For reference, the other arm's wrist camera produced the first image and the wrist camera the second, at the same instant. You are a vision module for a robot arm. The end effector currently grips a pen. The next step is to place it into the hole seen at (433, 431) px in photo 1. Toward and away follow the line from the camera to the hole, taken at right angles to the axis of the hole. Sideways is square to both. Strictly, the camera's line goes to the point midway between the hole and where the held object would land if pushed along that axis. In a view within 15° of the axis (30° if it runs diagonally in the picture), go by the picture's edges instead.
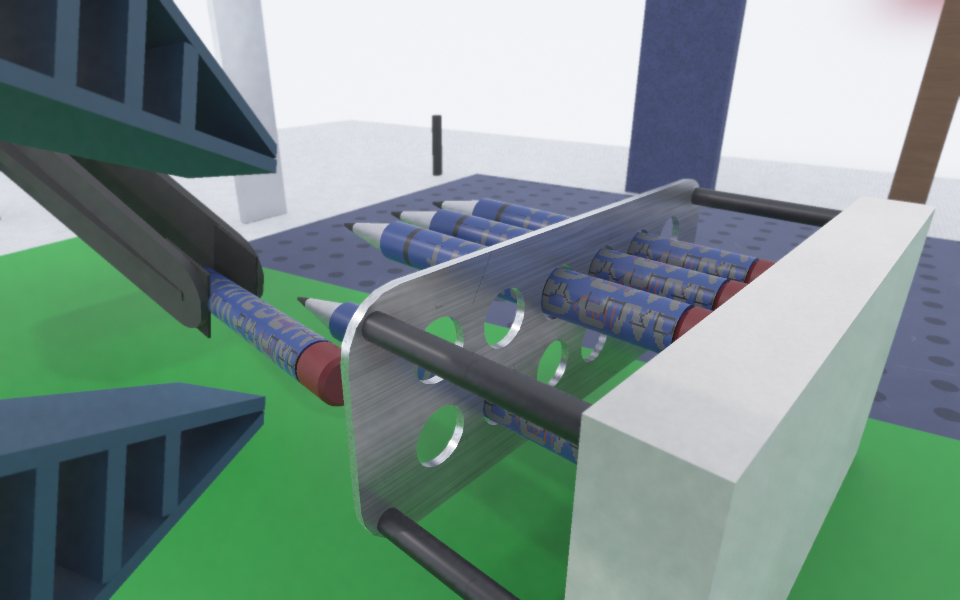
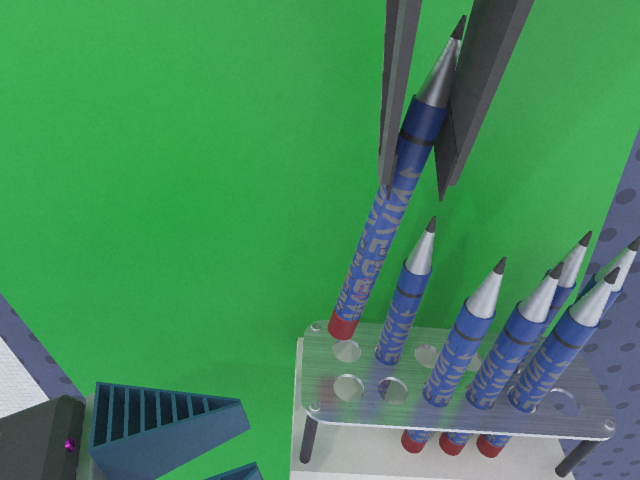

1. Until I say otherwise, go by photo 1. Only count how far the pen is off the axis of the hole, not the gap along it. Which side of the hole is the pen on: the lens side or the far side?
the lens side
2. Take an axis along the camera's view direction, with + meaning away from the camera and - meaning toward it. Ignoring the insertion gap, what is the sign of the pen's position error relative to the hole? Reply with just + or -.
-
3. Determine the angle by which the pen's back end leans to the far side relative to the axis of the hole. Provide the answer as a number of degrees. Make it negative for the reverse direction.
9
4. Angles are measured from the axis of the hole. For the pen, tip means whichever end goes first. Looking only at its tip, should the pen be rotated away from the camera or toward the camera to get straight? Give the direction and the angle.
Away from the camera, 9°
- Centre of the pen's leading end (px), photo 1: [345, 382]
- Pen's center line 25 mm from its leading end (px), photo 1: [293, 346]
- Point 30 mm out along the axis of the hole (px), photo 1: [339, 376]
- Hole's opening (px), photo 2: [346, 350]
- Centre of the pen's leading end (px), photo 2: [339, 331]
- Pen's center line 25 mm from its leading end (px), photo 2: [358, 285]
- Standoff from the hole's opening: 19 mm
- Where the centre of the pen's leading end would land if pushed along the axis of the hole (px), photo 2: [333, 360]
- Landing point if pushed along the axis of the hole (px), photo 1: [409, 420]
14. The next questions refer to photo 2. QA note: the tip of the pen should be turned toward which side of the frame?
Right
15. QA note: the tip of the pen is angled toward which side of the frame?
Left
